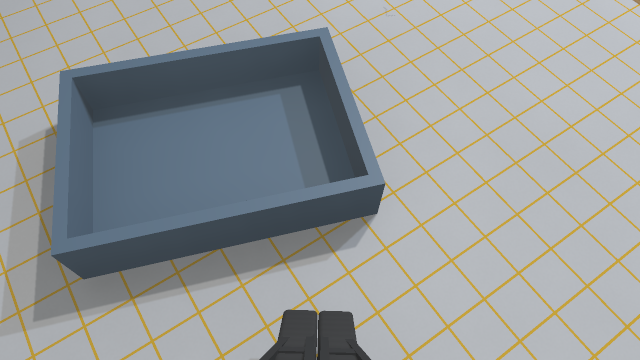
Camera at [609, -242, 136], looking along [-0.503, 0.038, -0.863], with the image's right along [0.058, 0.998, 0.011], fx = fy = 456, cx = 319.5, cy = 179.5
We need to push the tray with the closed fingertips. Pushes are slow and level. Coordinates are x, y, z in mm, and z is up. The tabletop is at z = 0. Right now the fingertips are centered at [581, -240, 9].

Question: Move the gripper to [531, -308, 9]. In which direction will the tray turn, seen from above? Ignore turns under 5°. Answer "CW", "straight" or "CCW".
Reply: CW
